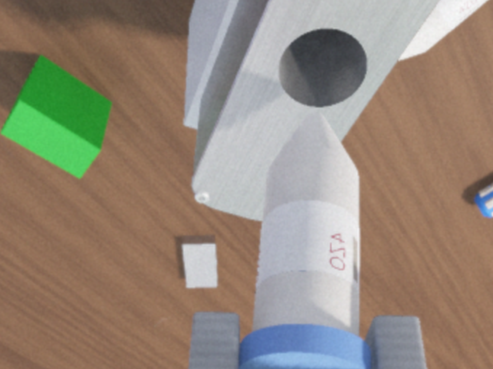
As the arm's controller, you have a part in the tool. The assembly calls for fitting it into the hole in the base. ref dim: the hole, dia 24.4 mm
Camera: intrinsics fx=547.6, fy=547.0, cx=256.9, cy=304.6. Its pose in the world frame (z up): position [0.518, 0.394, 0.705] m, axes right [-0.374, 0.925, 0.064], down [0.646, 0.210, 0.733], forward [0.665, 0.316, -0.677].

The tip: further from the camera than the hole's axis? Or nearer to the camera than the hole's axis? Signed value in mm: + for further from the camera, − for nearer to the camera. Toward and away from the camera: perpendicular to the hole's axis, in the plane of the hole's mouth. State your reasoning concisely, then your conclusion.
Tip at [314, 120], hole at [322, 70]
Gap along the axis ≈ 14.0 mm
Pushed straight in, it lands at [312, 87]
Its miss has a component of 15.6 px further from the camera
Scale that way ≈ 3.11 px/mm
Offset = 15.6 / 3.11 = 5.0 mm
Answer: 5.0

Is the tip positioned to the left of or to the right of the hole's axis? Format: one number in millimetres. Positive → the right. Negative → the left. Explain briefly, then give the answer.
Tip at [314, 120], hole at [322, 70]
Gap along the axis ≈ 14.0 mm
Pushed straight in, it lands at [312, 87]
Its miss has a component of 11.1 px to the left
Scale that way ≈ 3.62 px/mm
Offset = 11.1 / 3.62 = 3.1 mm
Answer: -3.1

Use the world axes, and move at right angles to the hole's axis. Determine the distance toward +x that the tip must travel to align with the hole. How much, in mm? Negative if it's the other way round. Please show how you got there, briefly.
Move to the right ≈ 3.1 mm, along [-0.50, 0.86, 0.11]
Move further from the camera ≈ -5.0 mm, along [0.84, 0.51, -0.18]
x: 3.1 × -0.5 + -5.0 × 0.84 = -5.8 mm
Answer: -5.8

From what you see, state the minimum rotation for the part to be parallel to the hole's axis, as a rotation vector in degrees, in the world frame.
[-2, -5, 0]

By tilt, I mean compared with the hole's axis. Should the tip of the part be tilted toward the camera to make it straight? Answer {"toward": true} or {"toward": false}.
{"toward": false}

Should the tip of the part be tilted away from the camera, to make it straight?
Yes

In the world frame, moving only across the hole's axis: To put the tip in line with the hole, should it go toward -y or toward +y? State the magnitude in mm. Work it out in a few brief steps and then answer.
Move to the right ≈ 3.1 mm, along [-0.50, 0.86, 0.11]
Move further from the camera ≈ -5.0 mm, along [0.84, 0.51, -0.18]
y: 3.1 × 0.86 + -5.0 × 0.51 = 0.1 mm
Answer: 0.1 mm +y

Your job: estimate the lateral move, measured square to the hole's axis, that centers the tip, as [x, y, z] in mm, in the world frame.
[-5.7, 0.0, 1.2]

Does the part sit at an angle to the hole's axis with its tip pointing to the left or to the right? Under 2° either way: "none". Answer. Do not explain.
Right

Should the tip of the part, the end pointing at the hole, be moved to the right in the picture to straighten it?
No
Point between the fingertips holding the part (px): [301, 338]
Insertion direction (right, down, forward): [0.01, -0.85, 0.53]
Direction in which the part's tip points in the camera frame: [0.08, -0.88, 0.47]
